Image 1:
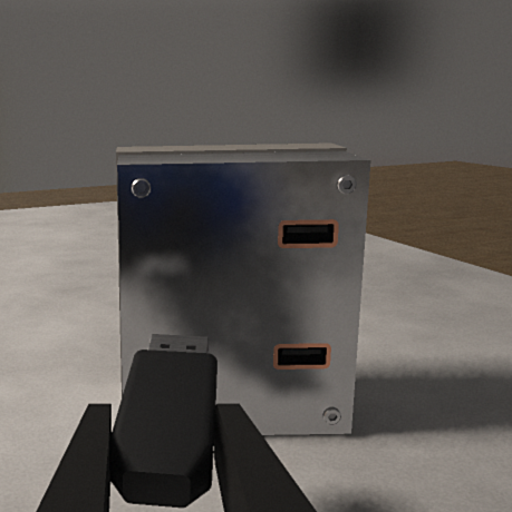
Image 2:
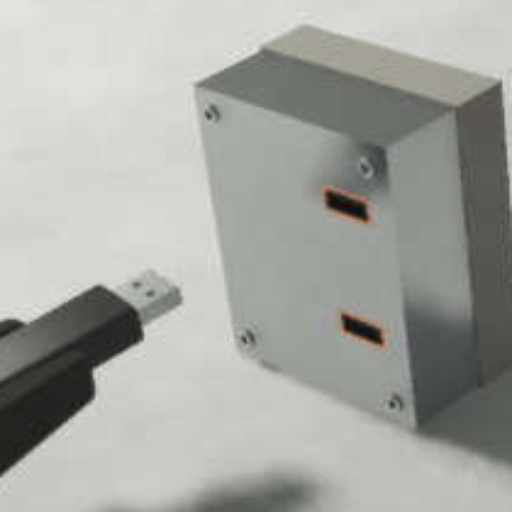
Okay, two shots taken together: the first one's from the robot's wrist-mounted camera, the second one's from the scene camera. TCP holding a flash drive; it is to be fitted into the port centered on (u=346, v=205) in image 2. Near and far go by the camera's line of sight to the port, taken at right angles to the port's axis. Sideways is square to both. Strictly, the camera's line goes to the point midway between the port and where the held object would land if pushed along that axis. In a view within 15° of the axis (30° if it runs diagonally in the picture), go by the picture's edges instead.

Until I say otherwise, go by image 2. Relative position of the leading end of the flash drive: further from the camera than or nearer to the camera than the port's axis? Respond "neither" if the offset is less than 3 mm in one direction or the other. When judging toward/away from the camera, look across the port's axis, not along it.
Further

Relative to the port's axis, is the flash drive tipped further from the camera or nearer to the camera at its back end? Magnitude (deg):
Further, 9 degrees

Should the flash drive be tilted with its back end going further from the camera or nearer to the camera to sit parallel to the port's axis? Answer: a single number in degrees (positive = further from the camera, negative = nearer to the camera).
-9
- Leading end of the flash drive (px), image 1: (179, 344)
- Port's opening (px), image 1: (308, 234)
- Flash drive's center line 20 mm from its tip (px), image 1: (171, 392)
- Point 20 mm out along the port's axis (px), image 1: (330, 253)
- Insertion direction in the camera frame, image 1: [0.00, -0.26, 0.96]
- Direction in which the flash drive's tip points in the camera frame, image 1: [0.14, -0.35, 0.93]
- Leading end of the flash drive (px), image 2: (166, 285)
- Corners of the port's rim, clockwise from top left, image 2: (325, 188), (366, 203), (368, 222), (327, 207)
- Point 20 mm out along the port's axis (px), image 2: (280, 244)
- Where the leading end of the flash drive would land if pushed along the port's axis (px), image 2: (253, 235)
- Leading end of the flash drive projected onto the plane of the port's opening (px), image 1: (172, 305)

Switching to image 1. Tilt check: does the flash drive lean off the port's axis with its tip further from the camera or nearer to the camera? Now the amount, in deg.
Nearer, 1 degree
